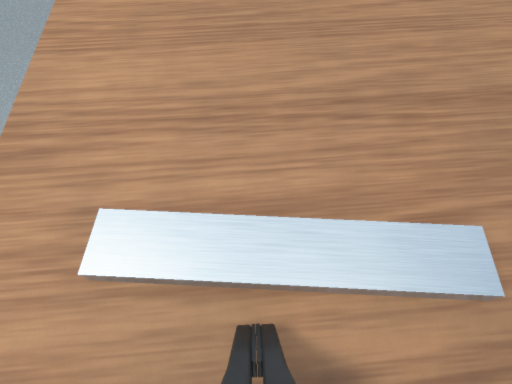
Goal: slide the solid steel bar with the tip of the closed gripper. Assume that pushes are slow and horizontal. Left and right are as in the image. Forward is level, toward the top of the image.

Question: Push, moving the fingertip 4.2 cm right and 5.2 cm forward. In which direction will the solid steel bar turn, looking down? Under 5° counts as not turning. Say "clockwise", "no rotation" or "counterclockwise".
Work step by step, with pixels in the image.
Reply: The push goes from [255, 330] to [333, 226].
In the image, it goes mostly up.
The center of mass is at [286, 253].
The push's line passes right of the center of mass.
Pushing up, right of the center of mass, turns it counterclockwise.
Answer: counterclockwise

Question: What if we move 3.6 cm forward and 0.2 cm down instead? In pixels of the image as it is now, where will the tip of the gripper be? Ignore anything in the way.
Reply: [255, 255]
